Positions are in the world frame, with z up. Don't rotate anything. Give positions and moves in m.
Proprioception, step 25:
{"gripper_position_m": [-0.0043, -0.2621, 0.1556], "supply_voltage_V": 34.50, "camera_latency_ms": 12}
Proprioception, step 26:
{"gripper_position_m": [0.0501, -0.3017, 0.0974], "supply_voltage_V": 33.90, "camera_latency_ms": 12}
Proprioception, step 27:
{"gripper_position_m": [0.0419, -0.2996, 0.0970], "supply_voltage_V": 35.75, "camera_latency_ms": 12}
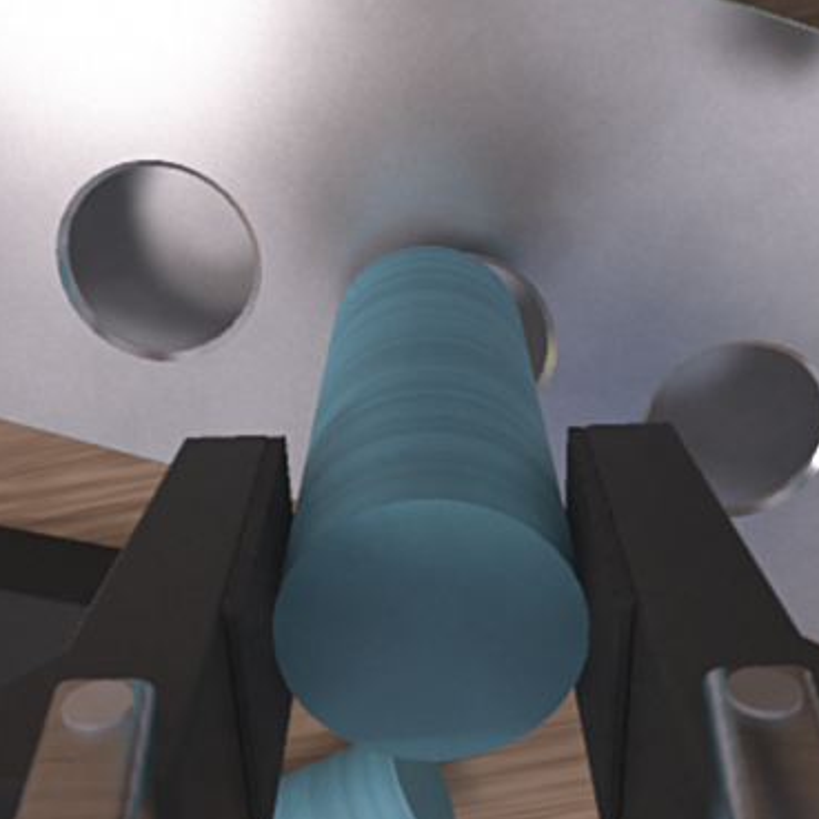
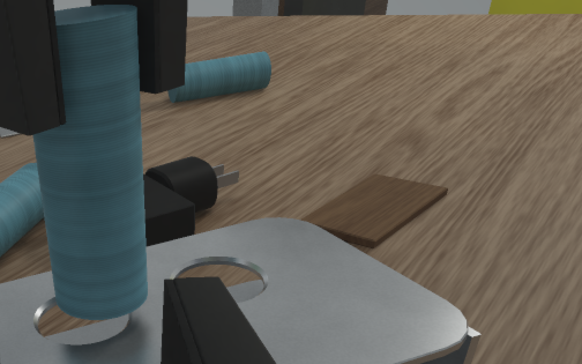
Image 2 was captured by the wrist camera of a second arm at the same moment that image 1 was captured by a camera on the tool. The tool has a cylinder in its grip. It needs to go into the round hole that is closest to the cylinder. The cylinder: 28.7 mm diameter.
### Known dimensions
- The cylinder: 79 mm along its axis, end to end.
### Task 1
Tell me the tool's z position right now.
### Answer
0.0970
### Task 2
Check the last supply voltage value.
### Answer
35.75 V
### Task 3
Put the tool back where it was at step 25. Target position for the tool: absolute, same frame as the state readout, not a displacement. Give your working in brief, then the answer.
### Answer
Now at [0.0419, -0.2996, 0.0970]
Move by [-0.0462, 0.0375, 0.0586]
x: 0.0419 - 0.0462 = -0.0043
y: -0.2996 + 0.0375 = -0.2621
z: 0.0970 + 0.0586 = 0.1556
So: [-0.0043, -0.2621, 0.1556]
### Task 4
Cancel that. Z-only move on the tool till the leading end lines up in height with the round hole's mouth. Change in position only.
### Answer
[0.0000, 0.0000, -0.0080]
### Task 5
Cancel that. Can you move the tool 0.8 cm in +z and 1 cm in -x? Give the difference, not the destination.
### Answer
[-0.0100, 0.0000, 0.0080]
